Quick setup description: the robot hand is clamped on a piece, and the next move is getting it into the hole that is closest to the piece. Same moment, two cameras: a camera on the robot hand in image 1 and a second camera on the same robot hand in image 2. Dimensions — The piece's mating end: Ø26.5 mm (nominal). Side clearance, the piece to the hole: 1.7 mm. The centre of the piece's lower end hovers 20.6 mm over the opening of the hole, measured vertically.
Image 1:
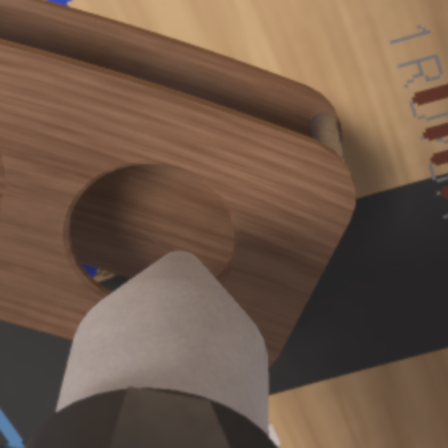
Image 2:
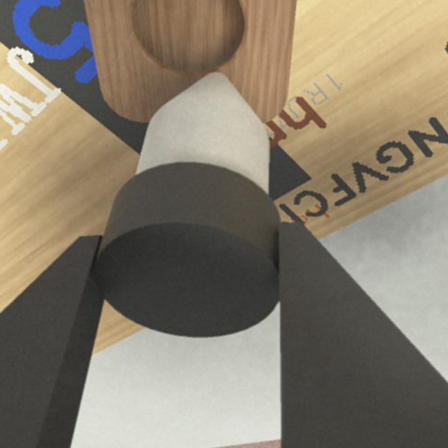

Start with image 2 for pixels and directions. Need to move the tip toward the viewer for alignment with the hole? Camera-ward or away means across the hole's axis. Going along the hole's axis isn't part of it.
Yes

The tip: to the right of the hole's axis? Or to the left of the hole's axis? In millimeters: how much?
Right, 9.3 mm

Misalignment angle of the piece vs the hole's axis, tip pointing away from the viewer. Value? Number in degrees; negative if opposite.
0

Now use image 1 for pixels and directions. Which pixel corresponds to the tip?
(180, 268)

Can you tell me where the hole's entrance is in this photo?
(150, 240)

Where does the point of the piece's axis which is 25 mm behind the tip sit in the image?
(168, 369)

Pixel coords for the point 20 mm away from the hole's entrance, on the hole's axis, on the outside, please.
(139, 302)

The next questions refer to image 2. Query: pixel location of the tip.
(216, 84)

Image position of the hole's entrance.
(187, 26)

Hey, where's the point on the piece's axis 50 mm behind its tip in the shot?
(195, 236)

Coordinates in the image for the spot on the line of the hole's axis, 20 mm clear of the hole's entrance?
(179, 67)

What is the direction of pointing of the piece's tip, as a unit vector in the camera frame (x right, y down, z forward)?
[0.06, -0.75, 0.66]

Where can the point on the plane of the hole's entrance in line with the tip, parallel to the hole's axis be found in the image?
(221, 41)

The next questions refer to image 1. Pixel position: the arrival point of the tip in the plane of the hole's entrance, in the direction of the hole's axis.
(187, 207)
